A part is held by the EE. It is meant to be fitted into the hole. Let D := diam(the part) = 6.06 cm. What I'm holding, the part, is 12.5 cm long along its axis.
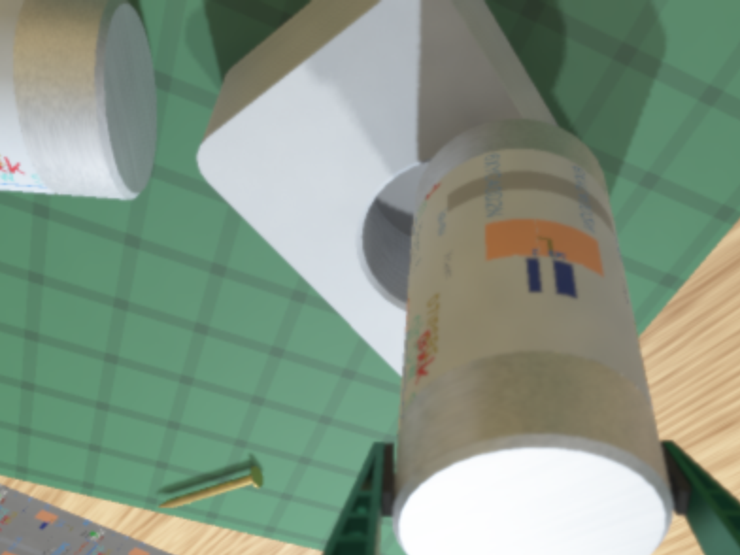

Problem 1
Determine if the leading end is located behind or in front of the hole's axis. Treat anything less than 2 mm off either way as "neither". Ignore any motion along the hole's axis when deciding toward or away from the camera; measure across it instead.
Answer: in front
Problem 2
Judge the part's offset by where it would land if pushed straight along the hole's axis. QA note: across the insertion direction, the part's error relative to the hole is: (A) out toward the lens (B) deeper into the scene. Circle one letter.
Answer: A
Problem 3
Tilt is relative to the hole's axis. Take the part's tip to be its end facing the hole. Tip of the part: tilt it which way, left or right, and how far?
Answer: 2° to the left
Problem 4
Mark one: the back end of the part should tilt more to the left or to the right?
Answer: right
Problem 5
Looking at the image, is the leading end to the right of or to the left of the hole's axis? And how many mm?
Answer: right, 19.7 mm
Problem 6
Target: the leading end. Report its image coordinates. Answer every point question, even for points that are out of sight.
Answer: x=509, y=207
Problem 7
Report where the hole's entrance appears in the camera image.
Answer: x=452, y=245
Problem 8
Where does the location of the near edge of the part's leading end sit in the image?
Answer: x=505, y=122
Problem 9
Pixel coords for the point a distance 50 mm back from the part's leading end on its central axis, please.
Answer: x=515, y=308
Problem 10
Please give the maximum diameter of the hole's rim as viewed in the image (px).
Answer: 183 px
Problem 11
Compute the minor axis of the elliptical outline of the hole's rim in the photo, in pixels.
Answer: 154 px
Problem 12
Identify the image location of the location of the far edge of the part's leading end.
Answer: x=512, y=278
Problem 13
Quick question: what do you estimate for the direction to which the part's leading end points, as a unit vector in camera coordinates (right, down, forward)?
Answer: [0.04, -0.77, 0.64]
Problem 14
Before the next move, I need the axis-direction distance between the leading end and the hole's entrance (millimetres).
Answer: 10.0 mm
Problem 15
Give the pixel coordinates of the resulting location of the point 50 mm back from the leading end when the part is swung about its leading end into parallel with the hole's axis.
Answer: x=522, y=307
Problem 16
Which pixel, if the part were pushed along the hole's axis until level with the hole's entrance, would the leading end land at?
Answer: x=507, y=190
